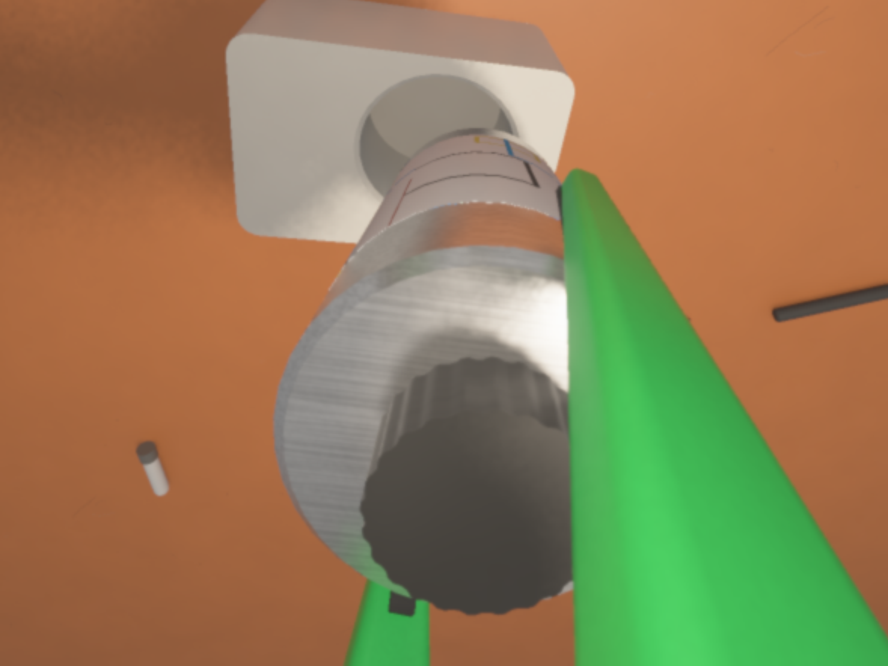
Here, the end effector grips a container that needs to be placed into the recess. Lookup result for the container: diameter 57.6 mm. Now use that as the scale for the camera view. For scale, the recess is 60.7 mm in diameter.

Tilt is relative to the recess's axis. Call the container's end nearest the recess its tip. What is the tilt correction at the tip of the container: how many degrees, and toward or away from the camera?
18° toward the camera
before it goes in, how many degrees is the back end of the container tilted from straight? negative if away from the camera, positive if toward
+18°
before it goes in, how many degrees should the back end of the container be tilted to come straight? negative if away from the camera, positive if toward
-18°
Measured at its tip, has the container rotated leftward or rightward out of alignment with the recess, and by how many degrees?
Rightward, 3°
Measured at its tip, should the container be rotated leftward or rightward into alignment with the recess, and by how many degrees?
Leftward, 3°
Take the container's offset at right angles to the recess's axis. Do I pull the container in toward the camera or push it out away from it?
Pull it in toward the camera, 2 mm.
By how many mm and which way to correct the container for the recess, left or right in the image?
12 mm left
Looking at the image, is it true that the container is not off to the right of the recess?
No
